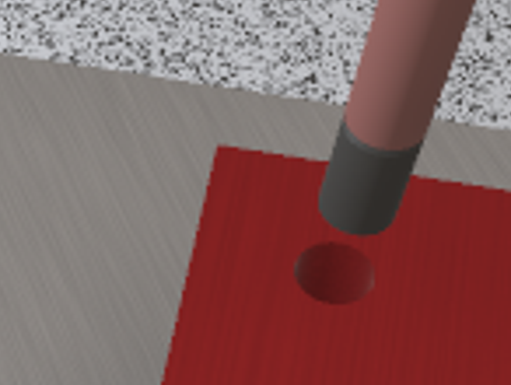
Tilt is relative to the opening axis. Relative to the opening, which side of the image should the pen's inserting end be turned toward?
Right

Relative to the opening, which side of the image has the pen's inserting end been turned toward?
Left

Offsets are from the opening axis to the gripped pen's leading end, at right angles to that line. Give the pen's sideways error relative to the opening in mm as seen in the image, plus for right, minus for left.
+0.6 mm

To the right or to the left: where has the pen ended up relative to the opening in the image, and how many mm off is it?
To the right, 0.6 mm

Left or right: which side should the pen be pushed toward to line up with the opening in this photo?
left
